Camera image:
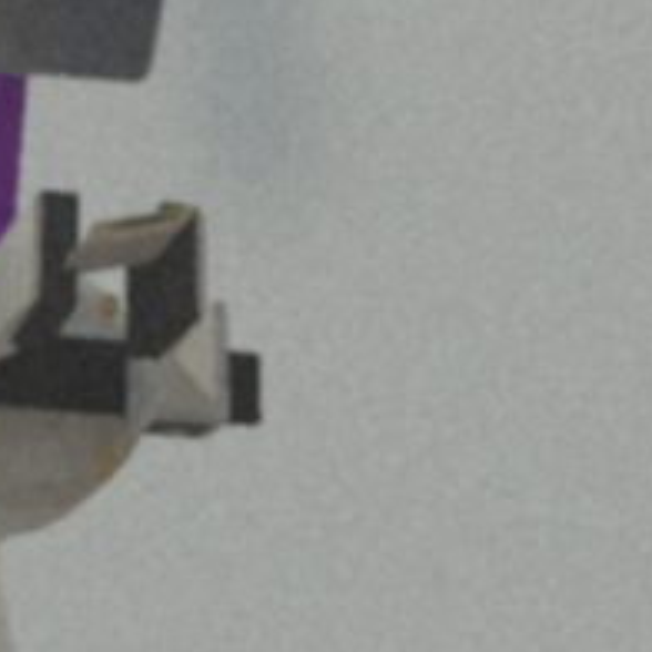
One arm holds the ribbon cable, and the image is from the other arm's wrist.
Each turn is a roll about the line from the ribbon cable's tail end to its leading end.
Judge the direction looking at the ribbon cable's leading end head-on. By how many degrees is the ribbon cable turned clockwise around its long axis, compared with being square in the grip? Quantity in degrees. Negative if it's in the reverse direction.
-16
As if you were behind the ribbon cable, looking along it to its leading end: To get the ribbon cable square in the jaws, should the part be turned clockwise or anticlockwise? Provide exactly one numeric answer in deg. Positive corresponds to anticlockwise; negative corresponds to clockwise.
16
